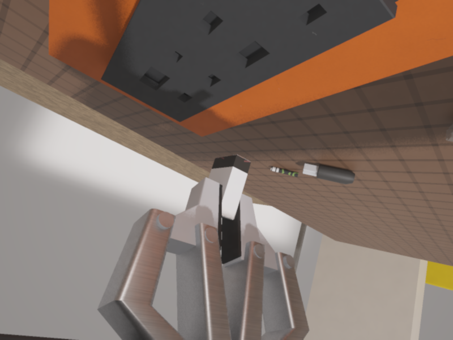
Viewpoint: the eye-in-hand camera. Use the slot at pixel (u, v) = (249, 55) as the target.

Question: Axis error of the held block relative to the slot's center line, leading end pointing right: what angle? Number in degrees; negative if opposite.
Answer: 0
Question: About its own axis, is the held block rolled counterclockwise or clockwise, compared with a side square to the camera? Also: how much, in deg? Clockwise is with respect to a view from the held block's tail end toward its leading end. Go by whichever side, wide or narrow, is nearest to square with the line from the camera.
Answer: clockwise, 31 degrees
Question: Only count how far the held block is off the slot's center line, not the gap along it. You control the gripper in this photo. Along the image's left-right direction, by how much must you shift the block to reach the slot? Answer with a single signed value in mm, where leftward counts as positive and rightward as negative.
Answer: +6.6 mm
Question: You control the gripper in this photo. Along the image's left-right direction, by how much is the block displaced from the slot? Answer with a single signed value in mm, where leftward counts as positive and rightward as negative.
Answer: -6.6 mm
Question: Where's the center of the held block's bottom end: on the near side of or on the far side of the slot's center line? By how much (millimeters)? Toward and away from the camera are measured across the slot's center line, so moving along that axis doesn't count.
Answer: far side, 4.5 mm
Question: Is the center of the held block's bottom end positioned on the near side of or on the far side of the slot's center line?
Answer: far side
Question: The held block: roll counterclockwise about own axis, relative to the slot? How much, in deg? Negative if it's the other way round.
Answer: 0
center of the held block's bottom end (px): [232, 159]
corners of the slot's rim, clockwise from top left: [230, 57], [254, 40], [270, 53], [244, 68]
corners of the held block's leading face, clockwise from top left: [215, 157], [237, 154], [251, 161], [228, 164]
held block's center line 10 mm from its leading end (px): [224, 183]
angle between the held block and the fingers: 28 degrees
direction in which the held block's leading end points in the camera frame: [0.29, -0.92, 0.25]
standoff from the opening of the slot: 44.0 mm
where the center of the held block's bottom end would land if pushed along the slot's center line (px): [262, 67]
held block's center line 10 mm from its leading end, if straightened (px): [224, 183]
